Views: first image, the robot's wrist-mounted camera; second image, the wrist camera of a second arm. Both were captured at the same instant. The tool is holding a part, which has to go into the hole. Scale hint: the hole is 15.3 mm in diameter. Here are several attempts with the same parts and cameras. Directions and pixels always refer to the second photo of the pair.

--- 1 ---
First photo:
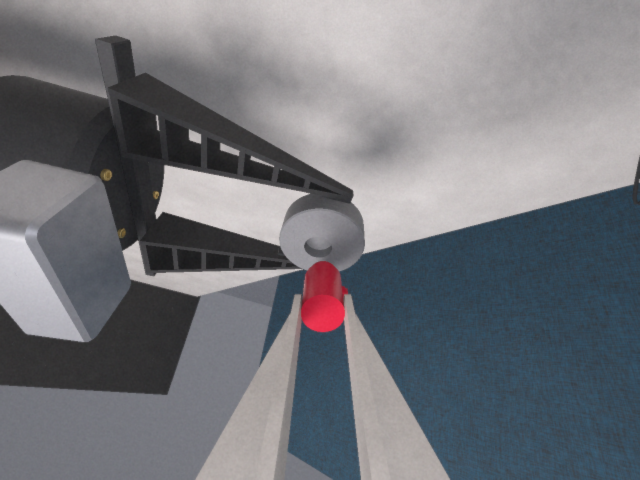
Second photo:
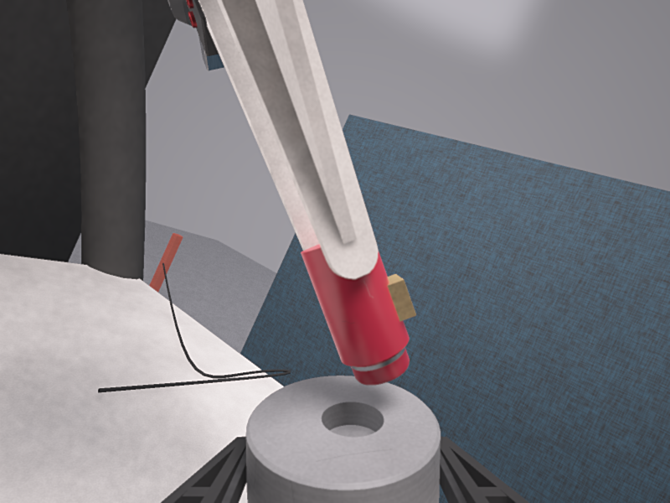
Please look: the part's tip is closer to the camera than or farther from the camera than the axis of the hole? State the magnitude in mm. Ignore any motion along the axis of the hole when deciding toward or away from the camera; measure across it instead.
Farther, 6.7 mm
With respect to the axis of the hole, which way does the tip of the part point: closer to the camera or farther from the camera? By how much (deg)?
Farther, 4°
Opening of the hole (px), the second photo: [352, 417]

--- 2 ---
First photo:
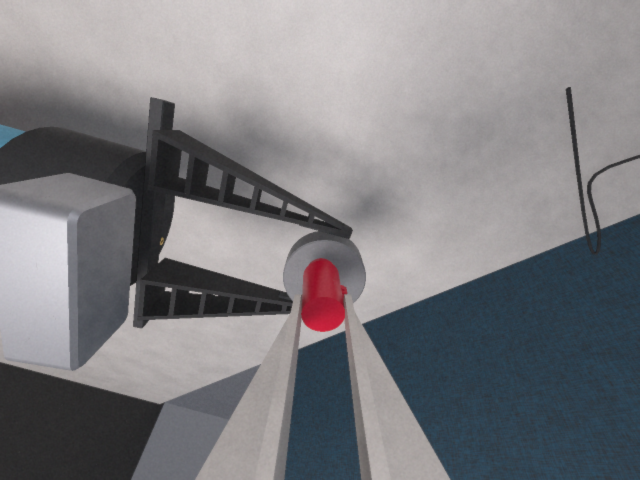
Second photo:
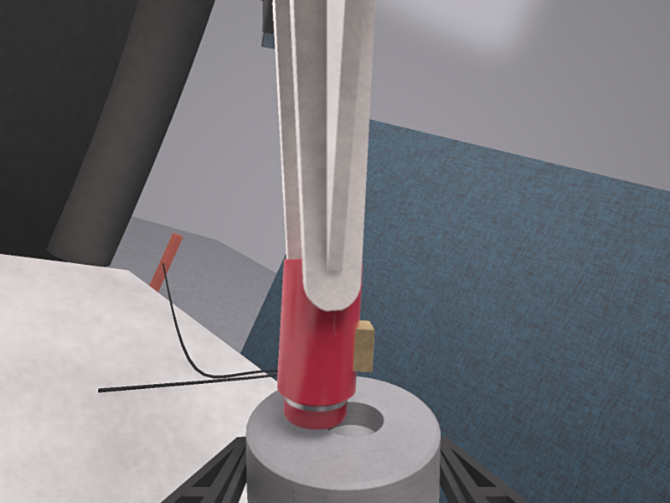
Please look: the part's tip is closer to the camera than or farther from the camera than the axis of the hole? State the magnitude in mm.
Closer, 2.8 mm
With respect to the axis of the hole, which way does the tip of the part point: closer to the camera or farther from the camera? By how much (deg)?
Closer, 3°
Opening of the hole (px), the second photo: [352, 417]

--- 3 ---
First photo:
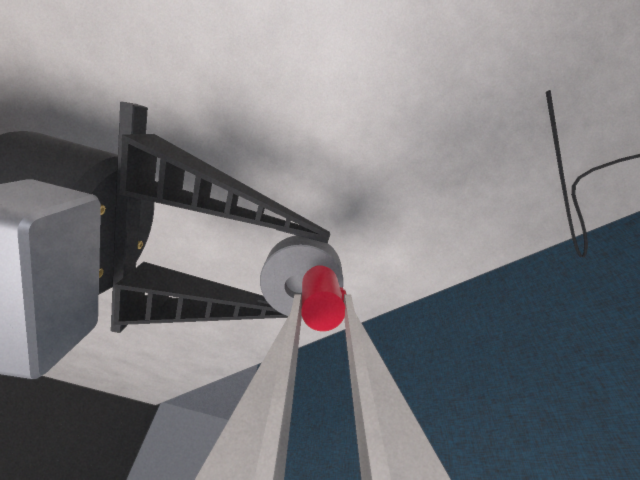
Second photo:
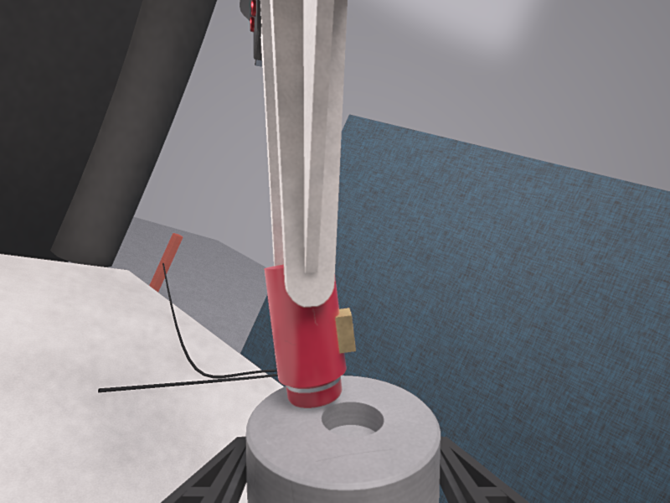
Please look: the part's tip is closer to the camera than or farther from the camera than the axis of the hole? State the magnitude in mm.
Farther, 9.5 mm
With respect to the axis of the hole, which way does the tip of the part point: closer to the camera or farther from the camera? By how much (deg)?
Closer, 2°
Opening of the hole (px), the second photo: [352, 417]

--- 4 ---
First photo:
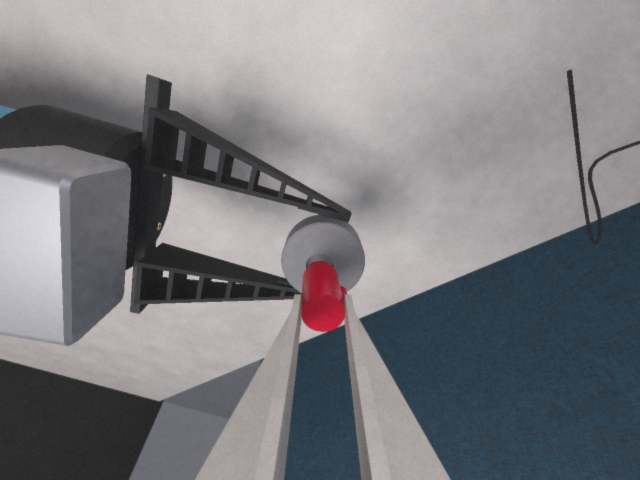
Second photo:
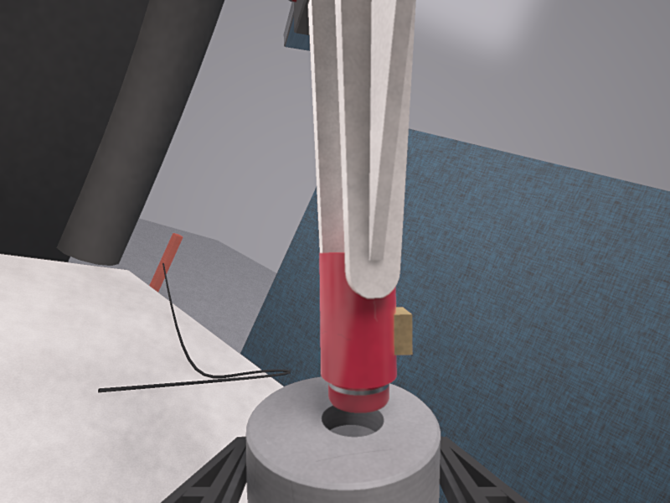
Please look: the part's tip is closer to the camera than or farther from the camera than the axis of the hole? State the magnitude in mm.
Farther, 0.7 mm
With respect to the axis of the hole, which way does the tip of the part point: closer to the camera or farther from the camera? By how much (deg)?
Closer, 3°
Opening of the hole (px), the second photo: [352, 417]
